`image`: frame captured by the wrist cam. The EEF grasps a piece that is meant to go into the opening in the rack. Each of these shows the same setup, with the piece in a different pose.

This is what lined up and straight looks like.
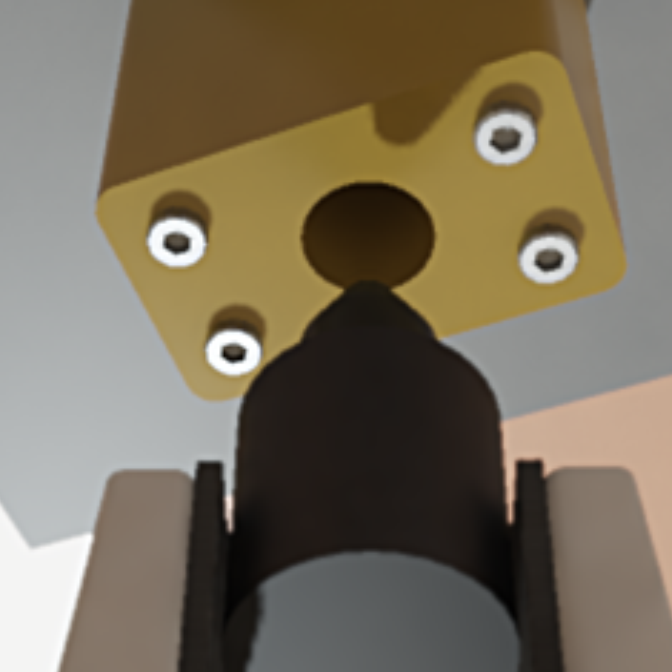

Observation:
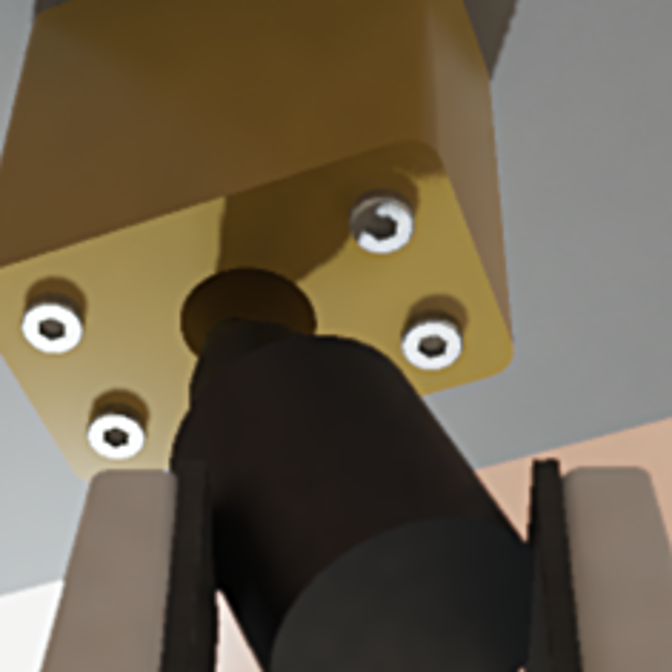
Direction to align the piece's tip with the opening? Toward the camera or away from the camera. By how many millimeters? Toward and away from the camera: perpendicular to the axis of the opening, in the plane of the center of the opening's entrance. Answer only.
0.0 mm
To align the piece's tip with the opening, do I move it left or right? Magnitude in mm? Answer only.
right, 1.4 mm
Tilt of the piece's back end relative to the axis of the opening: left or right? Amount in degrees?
right, 20°
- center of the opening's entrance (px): (248, 324)

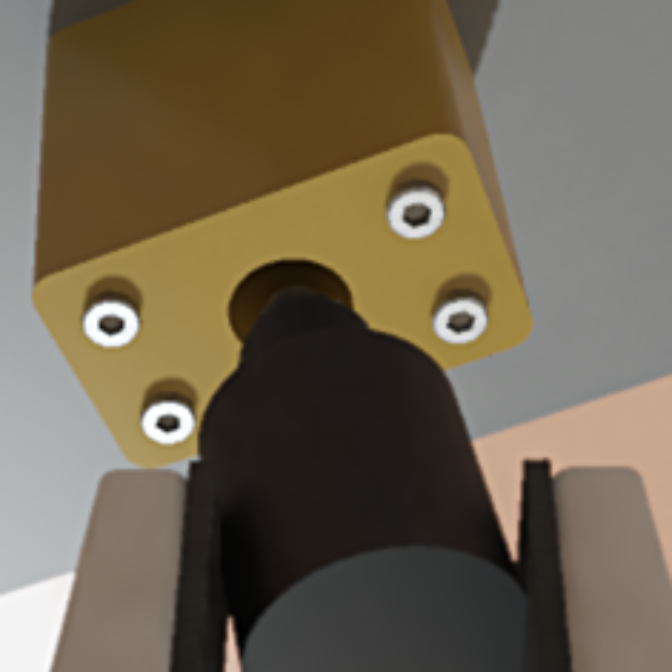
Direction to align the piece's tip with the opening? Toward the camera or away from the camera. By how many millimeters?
away, 9.3 mm
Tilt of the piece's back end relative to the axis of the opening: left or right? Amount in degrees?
right, 6°
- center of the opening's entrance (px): (290, 310)

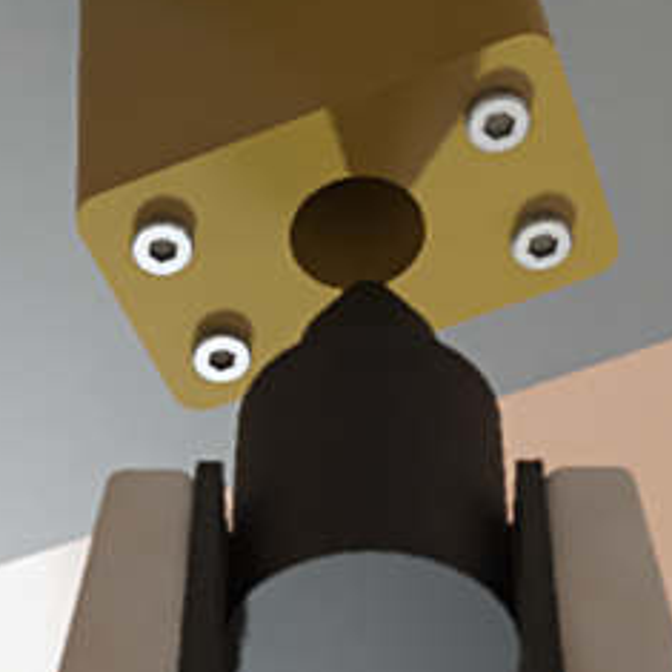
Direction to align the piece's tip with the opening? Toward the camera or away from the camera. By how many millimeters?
toward, 2.4 mm
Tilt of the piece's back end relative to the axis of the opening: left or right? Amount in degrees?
left, 5°
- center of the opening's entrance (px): (357, 234)

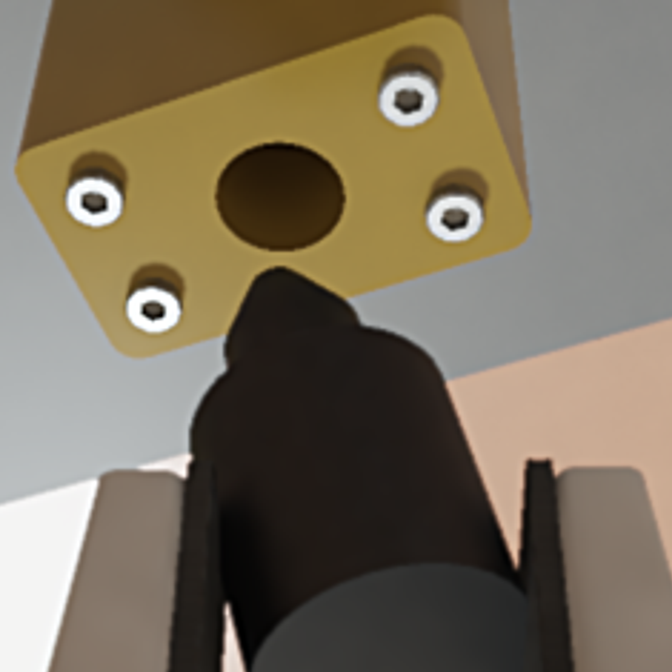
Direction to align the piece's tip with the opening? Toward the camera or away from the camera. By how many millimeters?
away, 2.3 mm
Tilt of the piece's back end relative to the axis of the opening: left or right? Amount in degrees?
right, 14°
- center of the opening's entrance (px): (280, 198)

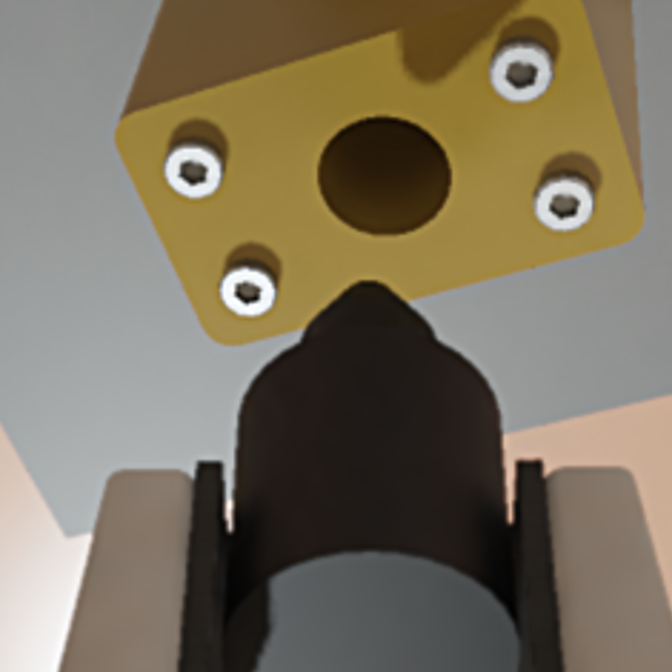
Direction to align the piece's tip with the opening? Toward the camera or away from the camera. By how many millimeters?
toward, 4.1 mm
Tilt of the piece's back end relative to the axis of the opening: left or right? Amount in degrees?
right, 5°
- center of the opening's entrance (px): (384, 177)

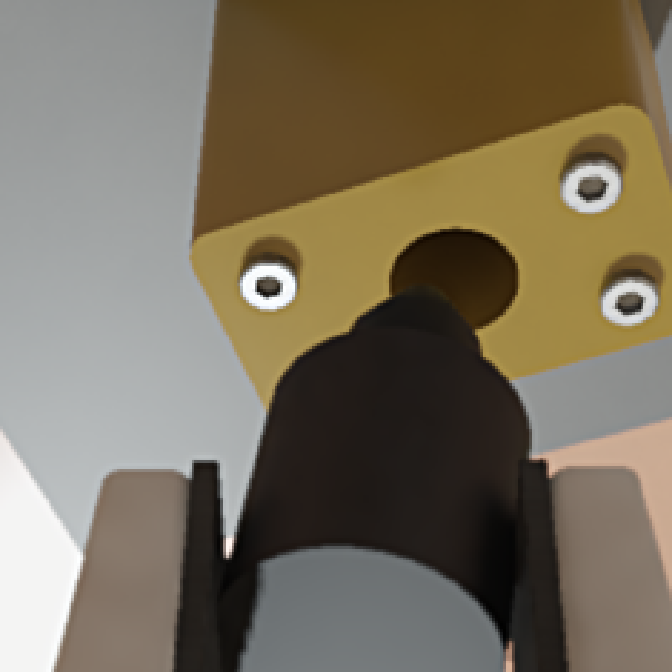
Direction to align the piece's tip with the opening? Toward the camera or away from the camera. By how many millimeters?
away, 5.2 mm
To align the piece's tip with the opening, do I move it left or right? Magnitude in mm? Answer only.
right, 2.5 mm
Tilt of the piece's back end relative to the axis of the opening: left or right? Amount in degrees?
left, 8°
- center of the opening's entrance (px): (453, 282)

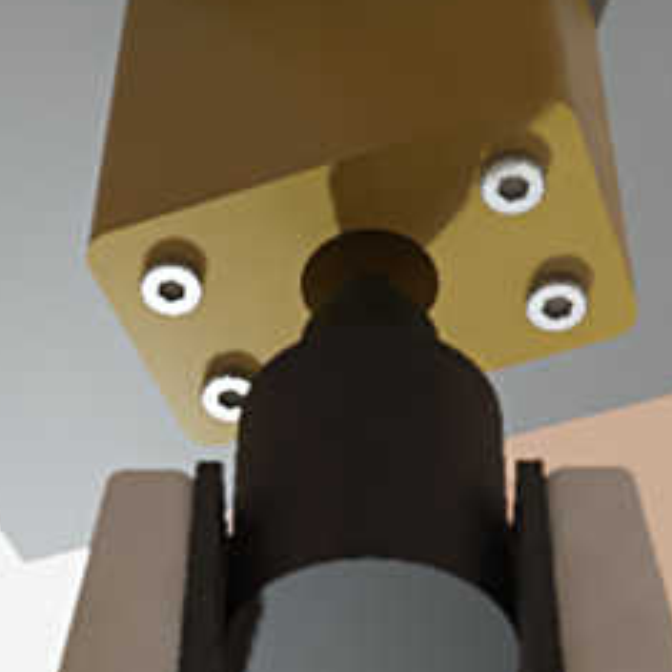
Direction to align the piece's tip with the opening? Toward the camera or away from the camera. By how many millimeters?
away, 0.1 mm
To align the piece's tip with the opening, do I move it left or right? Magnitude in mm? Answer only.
0.0 mm
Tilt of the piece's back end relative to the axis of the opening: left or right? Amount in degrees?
0°
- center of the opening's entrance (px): (369, 285)
